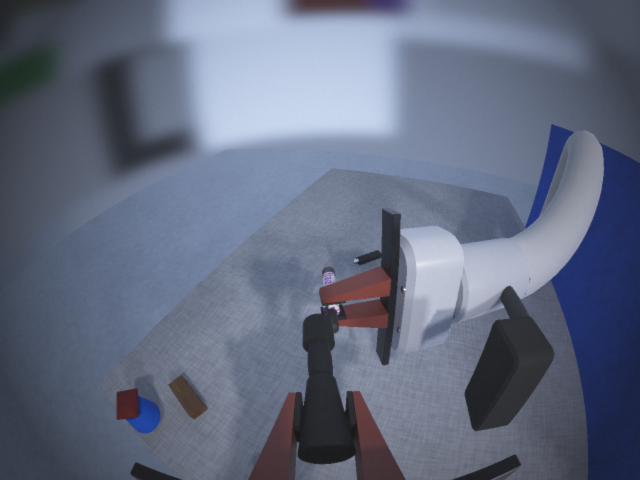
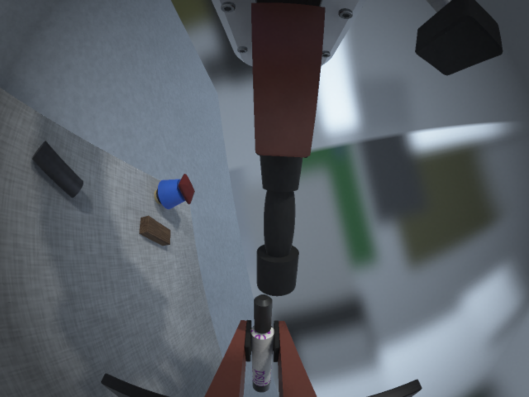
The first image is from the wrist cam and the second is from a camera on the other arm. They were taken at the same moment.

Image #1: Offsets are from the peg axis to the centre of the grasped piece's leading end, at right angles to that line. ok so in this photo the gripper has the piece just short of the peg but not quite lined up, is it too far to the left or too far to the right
too far to the left
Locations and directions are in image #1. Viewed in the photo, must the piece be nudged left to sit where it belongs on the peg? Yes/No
No
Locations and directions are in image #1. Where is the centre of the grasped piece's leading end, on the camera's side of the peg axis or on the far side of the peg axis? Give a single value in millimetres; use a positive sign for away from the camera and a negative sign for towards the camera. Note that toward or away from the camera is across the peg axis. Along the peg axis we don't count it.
-6
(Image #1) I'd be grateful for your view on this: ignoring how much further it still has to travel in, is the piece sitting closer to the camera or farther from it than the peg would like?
closer
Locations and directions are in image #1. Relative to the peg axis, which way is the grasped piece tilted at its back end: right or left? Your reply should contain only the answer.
Right
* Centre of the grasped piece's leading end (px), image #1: (317, 325)
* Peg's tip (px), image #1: (332, 330)
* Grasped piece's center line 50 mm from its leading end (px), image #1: (322, 391)
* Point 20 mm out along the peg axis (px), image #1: (334, 353)
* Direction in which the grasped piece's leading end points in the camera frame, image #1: [-0.05, -0.32, 0.95]
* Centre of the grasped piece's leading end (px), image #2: (276, 284)
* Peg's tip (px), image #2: (263, 297)
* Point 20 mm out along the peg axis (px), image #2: (263, 256)
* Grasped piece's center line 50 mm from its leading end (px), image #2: (280, 173)
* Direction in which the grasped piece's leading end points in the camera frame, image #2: [-0.01, 0.97, 0.25]
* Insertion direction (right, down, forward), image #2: [-0.02, 0.98, 0.20]
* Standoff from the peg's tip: 1 mm
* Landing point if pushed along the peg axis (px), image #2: (276, 285)
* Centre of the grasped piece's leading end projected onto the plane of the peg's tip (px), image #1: (317, 324)
